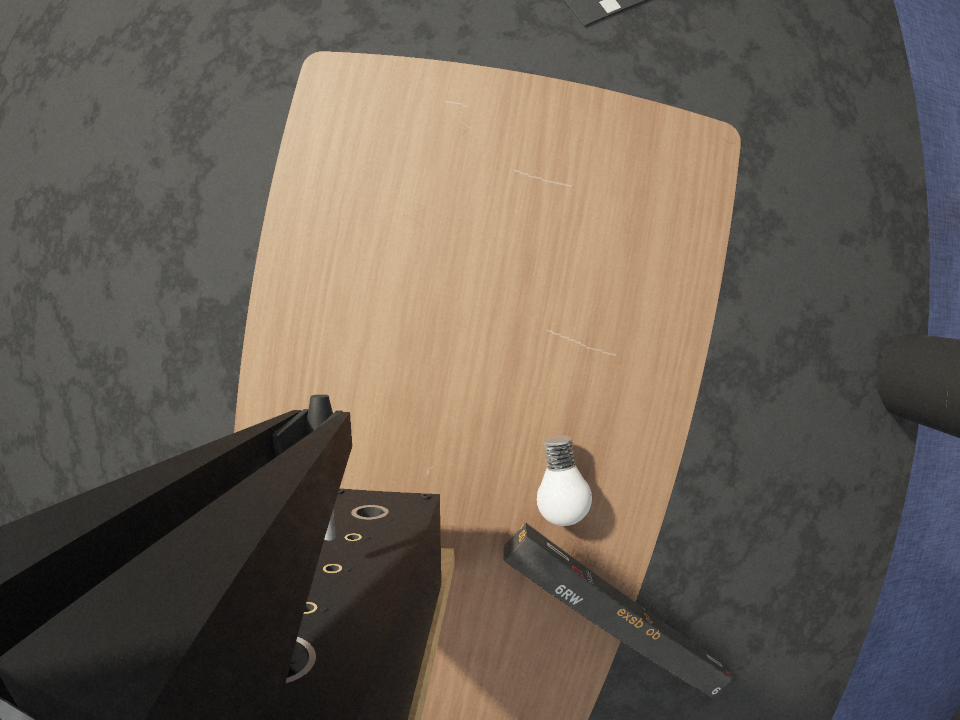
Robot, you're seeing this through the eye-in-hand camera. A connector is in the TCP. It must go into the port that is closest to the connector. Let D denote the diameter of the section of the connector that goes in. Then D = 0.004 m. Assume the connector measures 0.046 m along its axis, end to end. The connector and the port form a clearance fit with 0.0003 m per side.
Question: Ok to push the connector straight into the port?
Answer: Yes. It's lined up and straight, so slide it straight in.

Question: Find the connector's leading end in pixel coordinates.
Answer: (329, 539)

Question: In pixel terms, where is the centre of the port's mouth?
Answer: (332, 568)

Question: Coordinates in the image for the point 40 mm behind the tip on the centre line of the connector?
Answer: (320, 415)

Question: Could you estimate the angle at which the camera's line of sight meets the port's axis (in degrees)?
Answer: 62°

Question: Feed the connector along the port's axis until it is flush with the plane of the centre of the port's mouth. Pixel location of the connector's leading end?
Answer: (332, 568)

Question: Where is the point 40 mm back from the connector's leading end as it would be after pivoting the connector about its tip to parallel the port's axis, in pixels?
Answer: (321, 415)
